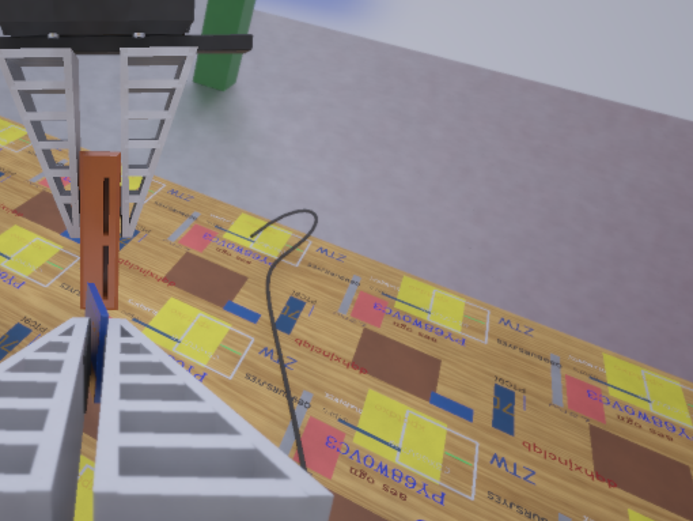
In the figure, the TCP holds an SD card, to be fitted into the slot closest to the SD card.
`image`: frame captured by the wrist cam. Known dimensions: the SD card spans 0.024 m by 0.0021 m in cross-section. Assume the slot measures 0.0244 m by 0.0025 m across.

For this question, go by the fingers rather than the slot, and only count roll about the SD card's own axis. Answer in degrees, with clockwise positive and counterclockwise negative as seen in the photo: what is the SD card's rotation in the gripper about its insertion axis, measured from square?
+4°

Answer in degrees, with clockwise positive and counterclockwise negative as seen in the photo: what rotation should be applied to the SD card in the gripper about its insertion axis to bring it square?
-4°

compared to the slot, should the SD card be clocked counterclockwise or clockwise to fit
counterclockwise

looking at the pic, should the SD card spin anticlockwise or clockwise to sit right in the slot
anticlockwise

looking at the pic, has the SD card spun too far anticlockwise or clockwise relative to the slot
clockwise

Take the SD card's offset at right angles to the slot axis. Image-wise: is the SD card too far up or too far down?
Too far up

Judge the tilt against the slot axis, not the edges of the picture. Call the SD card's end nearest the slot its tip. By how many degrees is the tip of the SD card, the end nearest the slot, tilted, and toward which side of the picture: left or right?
10° to the left

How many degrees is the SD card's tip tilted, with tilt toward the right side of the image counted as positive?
-10°

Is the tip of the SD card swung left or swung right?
It's swung left.

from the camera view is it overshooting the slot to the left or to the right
to the left
